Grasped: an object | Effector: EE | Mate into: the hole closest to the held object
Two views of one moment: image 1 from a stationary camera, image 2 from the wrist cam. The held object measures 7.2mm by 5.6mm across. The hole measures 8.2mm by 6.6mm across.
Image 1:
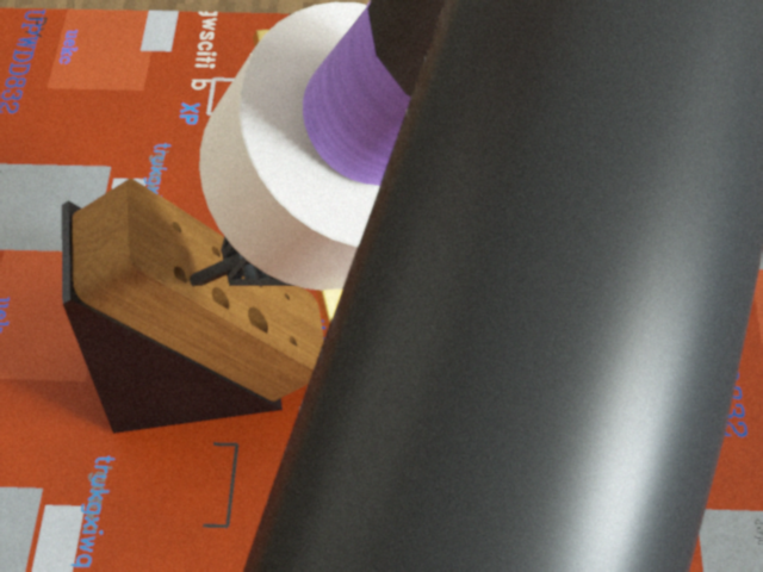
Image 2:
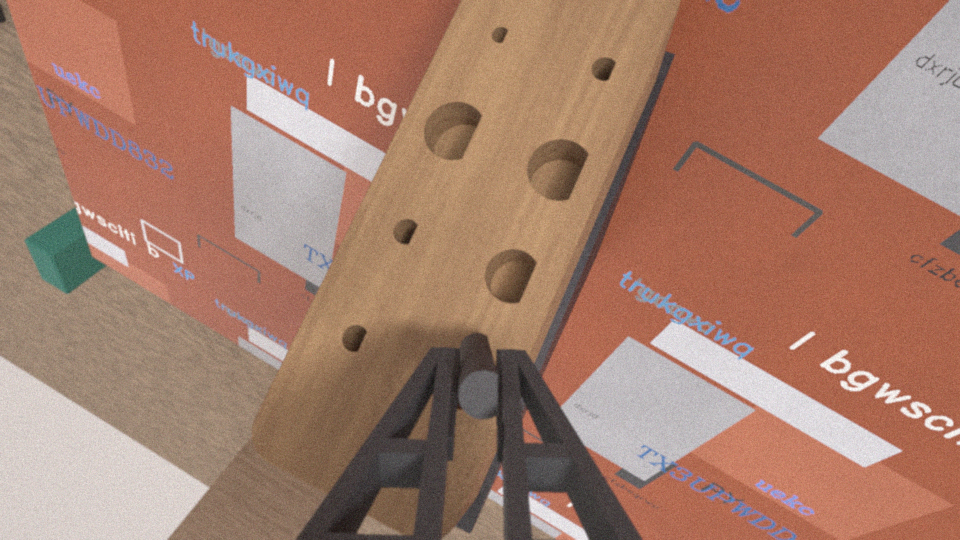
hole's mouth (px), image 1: (180, 275)
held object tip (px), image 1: (196, 281)
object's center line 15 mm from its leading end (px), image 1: (219, 271)
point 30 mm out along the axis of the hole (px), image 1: (236, 242)
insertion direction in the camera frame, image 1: [-0.81, 0.43, 0.40]
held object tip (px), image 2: (477, 350)
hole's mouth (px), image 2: (462, 388)
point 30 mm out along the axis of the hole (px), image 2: (430, 387)
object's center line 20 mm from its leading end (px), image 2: (480, 374)
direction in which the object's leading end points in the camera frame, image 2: [-0.03, -0.06, 1.00]
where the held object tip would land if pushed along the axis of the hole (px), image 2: (478, 350)
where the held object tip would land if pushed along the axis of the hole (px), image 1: (194, 282)
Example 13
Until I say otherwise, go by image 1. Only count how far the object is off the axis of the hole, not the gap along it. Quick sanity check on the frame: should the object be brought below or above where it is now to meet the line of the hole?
Above
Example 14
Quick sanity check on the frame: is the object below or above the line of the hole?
Below
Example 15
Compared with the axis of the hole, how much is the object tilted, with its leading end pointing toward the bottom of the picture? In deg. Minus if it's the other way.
-4
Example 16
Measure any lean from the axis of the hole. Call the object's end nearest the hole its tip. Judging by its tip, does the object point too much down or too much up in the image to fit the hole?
up
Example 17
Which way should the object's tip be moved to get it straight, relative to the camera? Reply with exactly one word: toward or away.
toward
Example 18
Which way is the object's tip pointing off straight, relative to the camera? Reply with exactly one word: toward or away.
away
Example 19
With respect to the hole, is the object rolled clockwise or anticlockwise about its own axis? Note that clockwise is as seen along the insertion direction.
anticlockwise
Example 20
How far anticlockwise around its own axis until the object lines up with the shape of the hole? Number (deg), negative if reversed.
-24
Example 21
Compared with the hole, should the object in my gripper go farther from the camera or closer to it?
It should go closer to the camera.
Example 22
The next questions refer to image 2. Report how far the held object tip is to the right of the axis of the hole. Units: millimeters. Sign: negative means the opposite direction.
3.2
